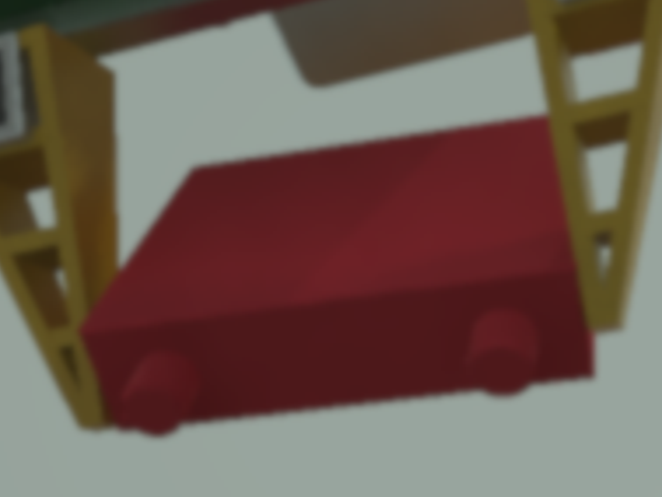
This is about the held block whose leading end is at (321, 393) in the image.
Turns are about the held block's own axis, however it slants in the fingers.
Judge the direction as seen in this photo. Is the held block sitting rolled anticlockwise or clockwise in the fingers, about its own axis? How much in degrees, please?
Clockwise, 5°
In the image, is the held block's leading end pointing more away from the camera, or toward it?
Toward
